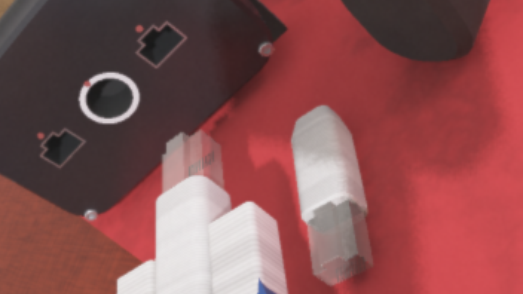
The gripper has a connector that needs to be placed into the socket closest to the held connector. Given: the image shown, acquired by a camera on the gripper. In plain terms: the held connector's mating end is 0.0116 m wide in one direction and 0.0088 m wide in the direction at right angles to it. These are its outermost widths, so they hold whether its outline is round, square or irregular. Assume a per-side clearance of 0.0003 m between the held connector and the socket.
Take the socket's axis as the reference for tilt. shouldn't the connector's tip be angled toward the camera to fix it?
no
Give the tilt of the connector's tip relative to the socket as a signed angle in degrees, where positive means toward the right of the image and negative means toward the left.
+9°
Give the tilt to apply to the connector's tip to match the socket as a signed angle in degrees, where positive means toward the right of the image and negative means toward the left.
-9°
